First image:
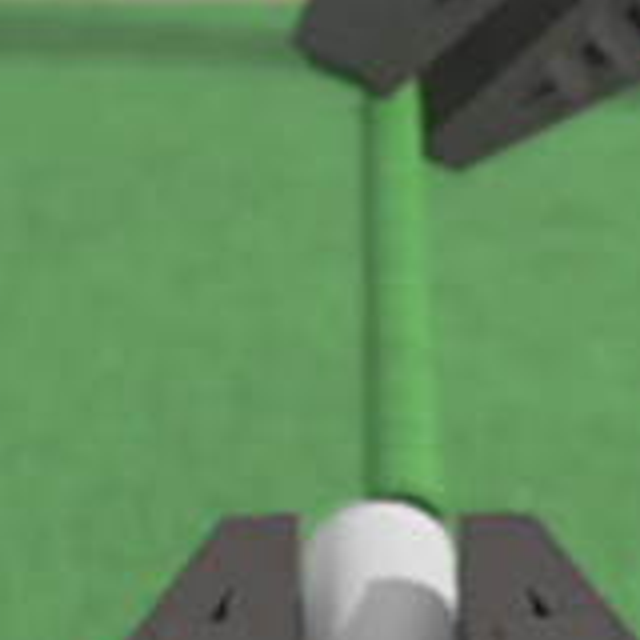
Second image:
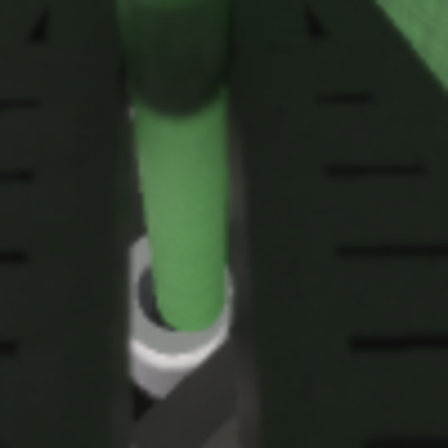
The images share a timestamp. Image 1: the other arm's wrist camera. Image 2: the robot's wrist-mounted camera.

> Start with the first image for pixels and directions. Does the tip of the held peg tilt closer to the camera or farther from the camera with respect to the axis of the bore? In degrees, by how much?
Farther, 1 degree
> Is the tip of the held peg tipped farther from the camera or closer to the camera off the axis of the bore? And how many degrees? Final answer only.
Farther, 1 degree
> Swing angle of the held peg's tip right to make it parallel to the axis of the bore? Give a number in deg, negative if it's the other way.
0
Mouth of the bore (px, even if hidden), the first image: (378, 560)
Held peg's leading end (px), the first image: (404, 520)
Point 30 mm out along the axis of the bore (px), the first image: (374, 263)
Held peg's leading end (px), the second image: (191, 295)
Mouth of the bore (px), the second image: (173, 290)
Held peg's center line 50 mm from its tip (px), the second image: (179, 94)
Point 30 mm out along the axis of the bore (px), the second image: (169, 187)
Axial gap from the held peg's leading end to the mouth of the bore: 0.4 cm
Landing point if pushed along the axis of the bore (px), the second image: (191, 305)
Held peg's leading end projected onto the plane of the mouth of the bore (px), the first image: (405, 565)
